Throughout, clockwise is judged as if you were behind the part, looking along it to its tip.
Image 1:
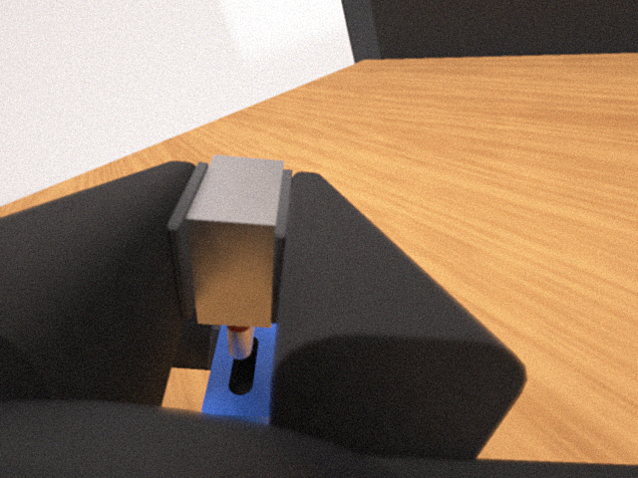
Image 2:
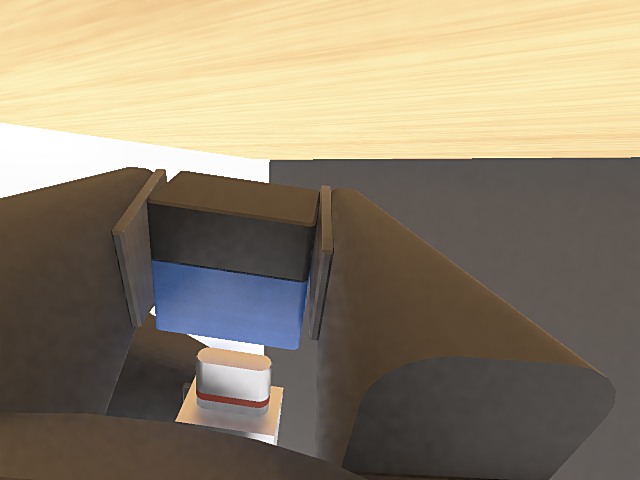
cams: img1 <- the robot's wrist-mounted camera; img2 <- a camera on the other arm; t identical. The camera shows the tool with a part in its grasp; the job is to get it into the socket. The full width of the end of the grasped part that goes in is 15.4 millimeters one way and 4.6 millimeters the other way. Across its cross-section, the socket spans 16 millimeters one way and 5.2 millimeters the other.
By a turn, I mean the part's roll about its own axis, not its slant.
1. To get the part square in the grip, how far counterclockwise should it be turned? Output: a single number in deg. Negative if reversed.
0
